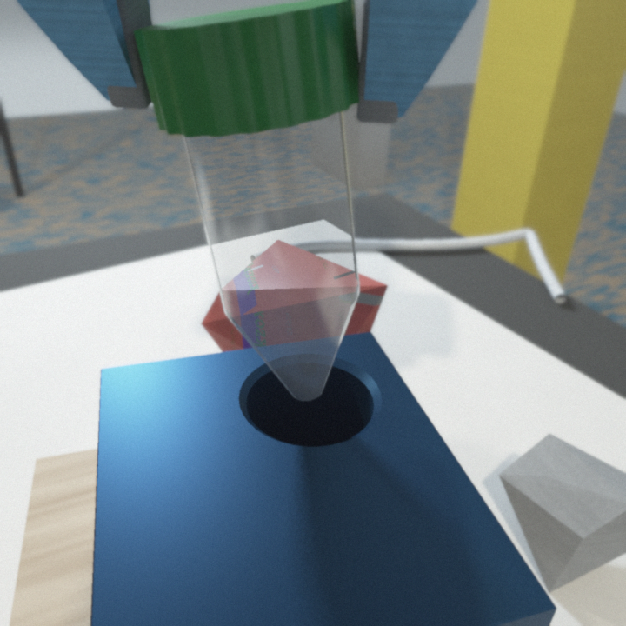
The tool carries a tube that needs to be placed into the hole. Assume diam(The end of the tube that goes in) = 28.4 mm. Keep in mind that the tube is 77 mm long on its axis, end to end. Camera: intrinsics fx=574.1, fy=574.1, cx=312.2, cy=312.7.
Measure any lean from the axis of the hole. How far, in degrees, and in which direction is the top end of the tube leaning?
9° to the left
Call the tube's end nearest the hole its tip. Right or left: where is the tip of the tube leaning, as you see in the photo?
right
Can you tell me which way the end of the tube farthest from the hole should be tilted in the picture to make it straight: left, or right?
Right
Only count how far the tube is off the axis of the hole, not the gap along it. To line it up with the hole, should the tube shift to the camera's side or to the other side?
the other side
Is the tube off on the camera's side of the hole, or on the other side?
the camera's side
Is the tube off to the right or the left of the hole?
It's off to the left.
